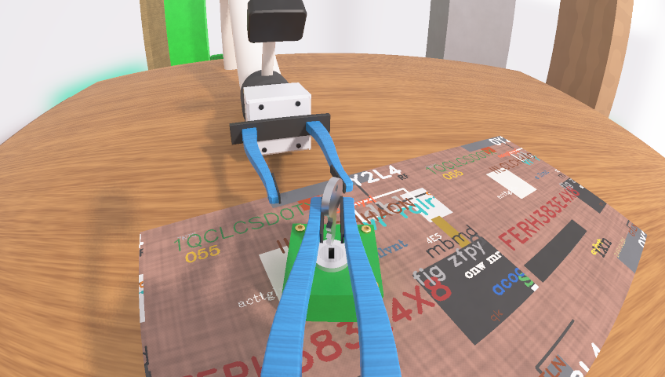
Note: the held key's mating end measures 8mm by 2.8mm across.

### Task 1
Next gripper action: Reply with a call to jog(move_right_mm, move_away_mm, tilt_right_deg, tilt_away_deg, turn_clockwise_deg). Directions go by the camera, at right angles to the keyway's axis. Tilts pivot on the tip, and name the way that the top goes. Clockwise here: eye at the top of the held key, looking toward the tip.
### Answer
jog(0.9, -1.0, -1, 0, -21)
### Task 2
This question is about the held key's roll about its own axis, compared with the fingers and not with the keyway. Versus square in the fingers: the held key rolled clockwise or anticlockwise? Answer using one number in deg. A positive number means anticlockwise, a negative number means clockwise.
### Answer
-21
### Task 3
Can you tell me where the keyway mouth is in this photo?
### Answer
(331, 253)
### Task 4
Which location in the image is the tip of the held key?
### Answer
(330, 243)
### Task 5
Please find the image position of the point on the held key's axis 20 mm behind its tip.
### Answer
(331, 216)
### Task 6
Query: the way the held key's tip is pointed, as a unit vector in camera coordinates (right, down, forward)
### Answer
[-0.04, 0.82, 0.57]
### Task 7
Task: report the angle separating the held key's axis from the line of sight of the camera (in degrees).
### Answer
44
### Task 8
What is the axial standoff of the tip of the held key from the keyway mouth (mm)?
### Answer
6.6
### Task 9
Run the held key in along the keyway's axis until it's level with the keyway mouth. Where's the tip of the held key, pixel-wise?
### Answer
(329, 251)
